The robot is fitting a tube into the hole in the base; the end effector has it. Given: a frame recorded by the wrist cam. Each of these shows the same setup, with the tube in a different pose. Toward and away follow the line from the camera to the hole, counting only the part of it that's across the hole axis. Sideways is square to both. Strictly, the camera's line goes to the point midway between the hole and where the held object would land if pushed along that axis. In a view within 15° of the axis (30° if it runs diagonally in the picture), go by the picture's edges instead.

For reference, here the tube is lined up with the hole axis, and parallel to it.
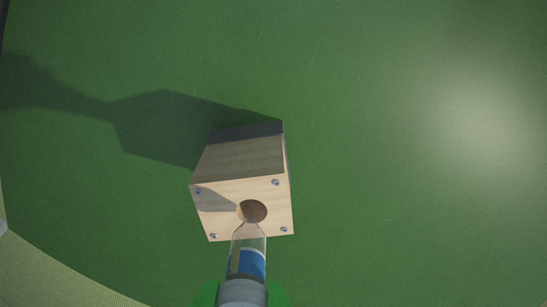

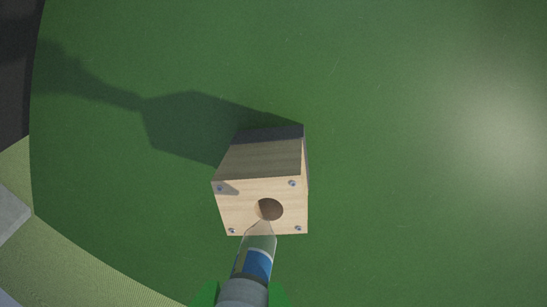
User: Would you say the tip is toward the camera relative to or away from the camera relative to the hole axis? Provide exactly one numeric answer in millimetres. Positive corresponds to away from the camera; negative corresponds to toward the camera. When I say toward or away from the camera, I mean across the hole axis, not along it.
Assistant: -6
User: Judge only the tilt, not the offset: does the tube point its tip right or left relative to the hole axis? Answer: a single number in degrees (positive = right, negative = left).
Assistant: +2.0
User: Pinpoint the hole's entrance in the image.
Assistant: (268, 209)
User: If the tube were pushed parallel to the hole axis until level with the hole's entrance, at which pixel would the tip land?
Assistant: (268, 202)
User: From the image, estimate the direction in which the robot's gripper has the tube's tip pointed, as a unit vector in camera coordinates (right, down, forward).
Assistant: [0.14, -0.44, 0.89]

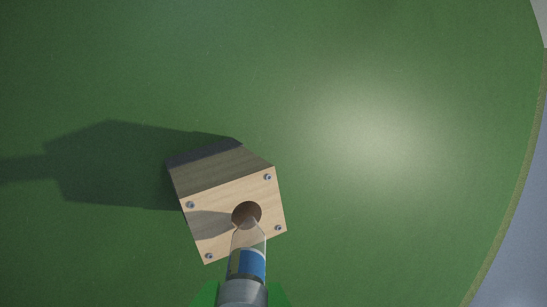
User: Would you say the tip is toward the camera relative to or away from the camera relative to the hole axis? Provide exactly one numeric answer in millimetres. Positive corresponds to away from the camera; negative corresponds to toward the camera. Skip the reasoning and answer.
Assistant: +3
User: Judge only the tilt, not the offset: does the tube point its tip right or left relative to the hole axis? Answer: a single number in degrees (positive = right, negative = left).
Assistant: +28.0
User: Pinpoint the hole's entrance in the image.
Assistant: (246, 215)
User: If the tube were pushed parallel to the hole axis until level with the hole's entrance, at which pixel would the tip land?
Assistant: (250, 217)
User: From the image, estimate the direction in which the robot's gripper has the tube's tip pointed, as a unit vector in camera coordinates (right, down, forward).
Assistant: [0.00, -0.45, 0.89]

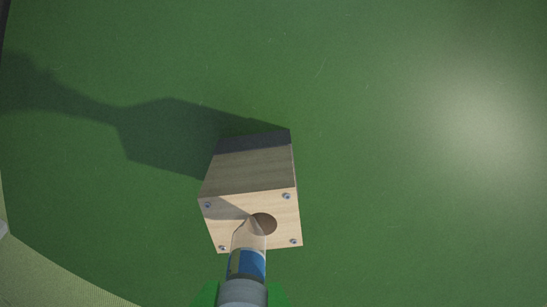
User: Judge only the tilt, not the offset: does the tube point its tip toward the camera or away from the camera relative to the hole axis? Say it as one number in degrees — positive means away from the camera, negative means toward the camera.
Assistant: 0.0
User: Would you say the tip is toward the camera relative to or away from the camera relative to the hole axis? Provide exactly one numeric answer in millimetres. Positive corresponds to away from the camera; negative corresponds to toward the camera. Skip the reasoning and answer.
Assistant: -5
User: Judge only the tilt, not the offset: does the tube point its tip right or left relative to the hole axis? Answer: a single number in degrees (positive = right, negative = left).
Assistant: 0.0
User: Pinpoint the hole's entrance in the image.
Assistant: (261, 224)
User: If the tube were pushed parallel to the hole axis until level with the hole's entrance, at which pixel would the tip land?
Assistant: (251, 217)
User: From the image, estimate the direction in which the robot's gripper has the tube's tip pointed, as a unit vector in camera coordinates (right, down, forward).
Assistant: [0.00, -0.45, 0.89]

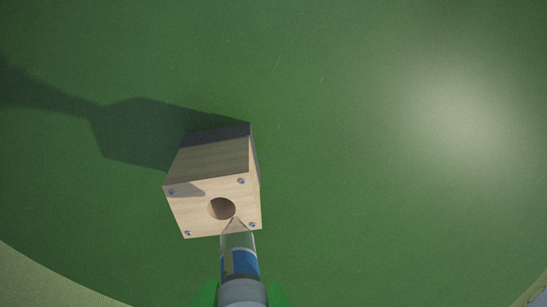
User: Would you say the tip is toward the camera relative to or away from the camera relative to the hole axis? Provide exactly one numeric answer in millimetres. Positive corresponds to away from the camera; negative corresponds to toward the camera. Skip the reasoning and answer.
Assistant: -8
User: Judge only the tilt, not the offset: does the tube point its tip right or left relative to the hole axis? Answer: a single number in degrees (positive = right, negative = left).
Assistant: -4.6
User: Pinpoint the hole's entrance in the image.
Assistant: (221, 209)
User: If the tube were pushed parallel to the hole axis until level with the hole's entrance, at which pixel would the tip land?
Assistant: (236, 201)
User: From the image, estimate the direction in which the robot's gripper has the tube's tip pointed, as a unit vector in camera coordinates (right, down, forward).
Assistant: [-0.16, -0.45, 0.88]

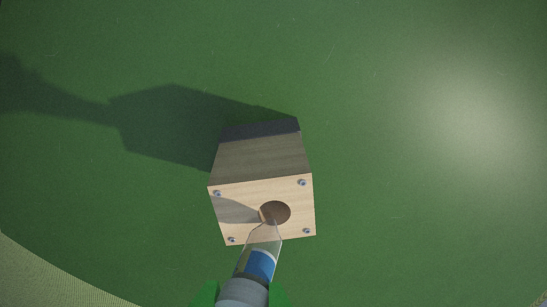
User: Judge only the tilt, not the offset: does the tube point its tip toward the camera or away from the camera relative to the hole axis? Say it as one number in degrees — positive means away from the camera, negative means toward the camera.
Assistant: +1.7
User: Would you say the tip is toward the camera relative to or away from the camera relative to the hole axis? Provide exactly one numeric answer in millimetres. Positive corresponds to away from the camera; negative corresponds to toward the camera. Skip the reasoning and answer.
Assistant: +5
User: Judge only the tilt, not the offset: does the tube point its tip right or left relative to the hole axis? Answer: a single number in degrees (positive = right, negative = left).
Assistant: +14.1
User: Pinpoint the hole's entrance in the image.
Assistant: (274, 213)
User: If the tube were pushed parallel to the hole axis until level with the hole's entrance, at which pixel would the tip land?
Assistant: (271, 219)
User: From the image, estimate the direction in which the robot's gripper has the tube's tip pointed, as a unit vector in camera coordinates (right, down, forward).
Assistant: [0.21, -0.44, 0.88]

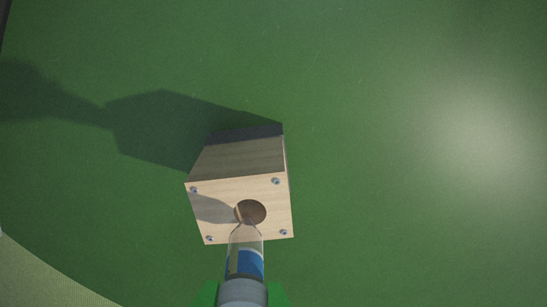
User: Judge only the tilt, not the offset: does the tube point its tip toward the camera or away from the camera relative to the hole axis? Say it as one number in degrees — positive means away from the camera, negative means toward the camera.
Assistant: -1.8
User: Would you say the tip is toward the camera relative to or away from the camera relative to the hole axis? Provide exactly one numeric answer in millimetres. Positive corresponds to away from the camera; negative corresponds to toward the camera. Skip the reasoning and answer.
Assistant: +6
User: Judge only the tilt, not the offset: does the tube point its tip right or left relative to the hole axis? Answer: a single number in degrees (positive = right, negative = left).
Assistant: -2.5
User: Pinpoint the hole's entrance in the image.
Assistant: (250, 212)
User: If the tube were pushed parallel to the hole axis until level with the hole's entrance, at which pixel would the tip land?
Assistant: (247, 219)
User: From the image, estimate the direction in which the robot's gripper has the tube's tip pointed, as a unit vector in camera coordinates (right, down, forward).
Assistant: [-0.04, -0.44, 0.90]

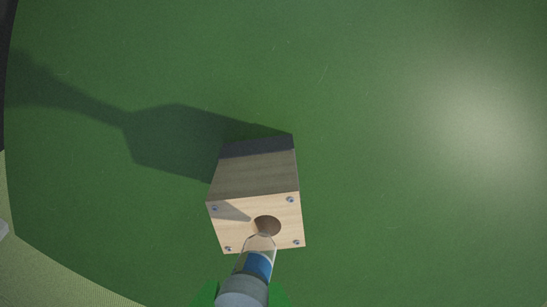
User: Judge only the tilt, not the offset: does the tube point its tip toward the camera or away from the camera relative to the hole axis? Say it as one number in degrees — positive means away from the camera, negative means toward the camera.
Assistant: +11.2
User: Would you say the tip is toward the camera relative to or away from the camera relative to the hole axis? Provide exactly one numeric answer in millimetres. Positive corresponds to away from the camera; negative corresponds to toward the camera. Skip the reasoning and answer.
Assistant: -3
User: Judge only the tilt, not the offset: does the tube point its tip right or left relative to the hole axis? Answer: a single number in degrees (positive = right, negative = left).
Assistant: +8.3
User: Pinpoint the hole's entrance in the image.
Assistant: (266, 226)
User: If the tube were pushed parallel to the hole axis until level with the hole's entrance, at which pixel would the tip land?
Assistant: (265, 223)
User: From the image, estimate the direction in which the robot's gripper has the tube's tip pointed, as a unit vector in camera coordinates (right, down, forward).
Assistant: [0.14, -0.27, 0.95]
